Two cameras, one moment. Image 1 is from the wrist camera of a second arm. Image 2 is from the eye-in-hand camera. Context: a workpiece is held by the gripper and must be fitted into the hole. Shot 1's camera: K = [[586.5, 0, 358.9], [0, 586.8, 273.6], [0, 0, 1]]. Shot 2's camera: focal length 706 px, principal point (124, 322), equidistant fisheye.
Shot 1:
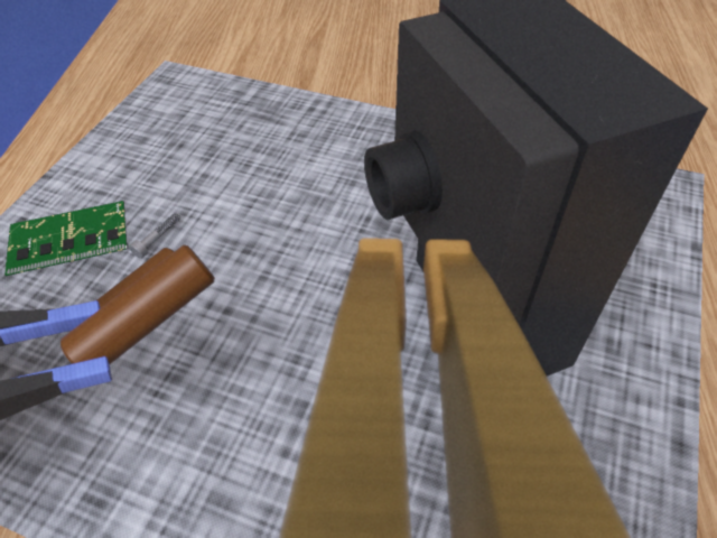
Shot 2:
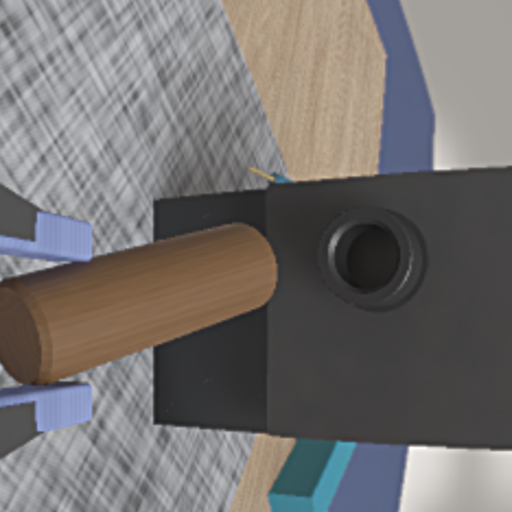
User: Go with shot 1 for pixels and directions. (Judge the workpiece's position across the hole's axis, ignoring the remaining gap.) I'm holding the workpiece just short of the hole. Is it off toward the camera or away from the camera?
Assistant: It's off toward the camera.

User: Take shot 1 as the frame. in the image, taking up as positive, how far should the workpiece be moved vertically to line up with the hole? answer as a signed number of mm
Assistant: +10 mm

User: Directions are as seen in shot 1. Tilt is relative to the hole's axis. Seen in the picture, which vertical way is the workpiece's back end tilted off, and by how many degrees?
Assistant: Down, 21°
